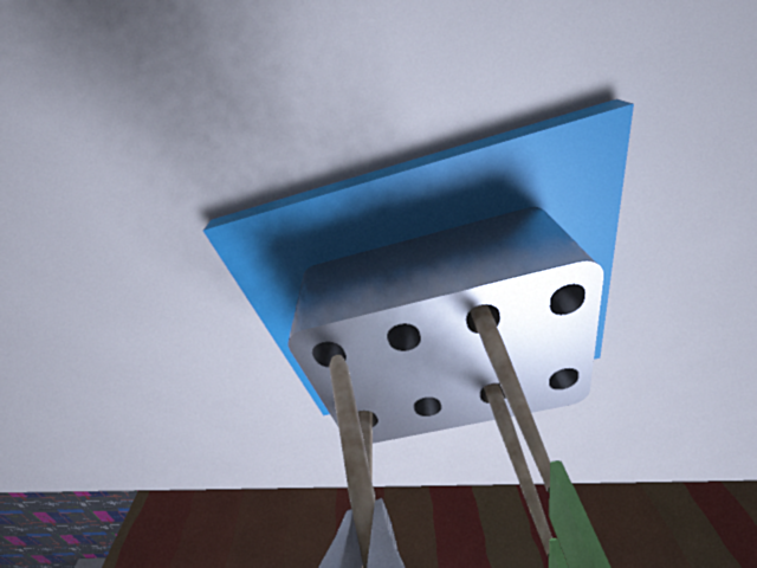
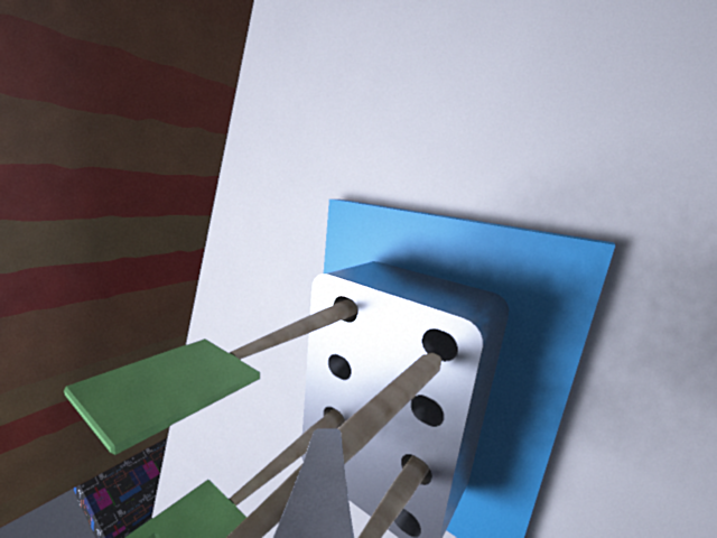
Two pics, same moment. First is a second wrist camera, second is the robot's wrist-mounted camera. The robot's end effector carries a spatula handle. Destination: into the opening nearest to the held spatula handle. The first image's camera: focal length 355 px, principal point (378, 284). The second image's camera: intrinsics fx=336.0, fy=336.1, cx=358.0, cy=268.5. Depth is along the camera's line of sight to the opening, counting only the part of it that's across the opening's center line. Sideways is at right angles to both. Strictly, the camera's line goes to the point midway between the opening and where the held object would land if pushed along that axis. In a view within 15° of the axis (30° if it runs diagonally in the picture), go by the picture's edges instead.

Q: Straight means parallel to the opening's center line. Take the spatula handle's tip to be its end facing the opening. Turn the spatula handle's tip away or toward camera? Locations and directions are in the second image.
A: away
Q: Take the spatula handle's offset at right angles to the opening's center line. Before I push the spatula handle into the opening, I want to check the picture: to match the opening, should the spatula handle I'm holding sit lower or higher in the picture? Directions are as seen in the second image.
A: higher
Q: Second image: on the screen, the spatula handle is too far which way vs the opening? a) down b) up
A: a
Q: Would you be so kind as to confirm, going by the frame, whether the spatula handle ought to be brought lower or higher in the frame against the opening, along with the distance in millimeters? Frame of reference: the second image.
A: Higher, 2.9 mm
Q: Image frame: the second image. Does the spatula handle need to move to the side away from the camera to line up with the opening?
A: No
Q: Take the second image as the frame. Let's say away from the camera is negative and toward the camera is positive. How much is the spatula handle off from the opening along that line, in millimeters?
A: -3.1 mm
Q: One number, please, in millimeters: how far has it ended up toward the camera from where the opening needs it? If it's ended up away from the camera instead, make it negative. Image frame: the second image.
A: -3.1 mm
